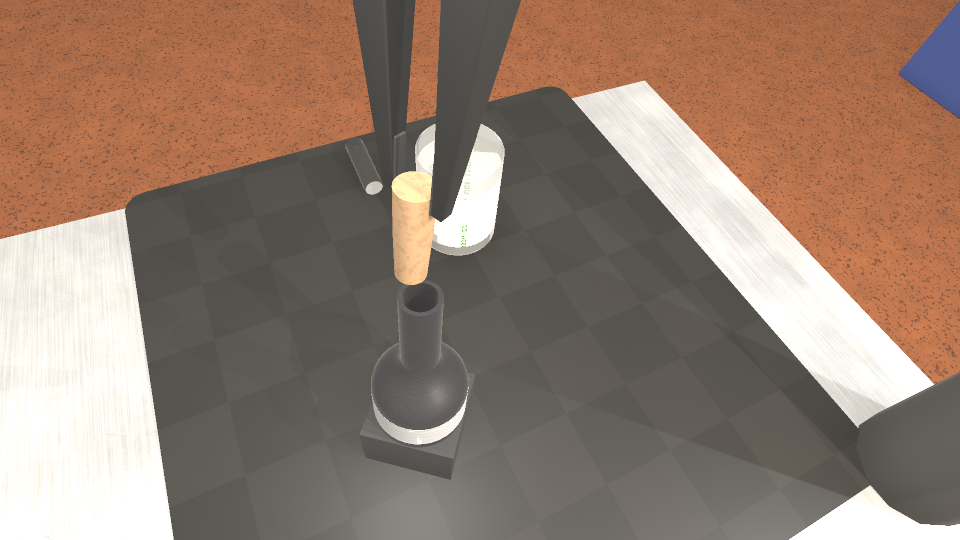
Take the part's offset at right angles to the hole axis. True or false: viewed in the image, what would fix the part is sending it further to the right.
True
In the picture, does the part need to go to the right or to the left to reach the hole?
It needs to go to the right.
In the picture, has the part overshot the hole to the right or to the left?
It has overshot to the left.
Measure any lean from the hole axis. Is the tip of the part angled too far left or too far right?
Too far left
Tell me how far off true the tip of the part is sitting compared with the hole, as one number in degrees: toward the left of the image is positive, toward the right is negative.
3°
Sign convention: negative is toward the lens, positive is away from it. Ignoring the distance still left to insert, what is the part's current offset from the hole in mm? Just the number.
4
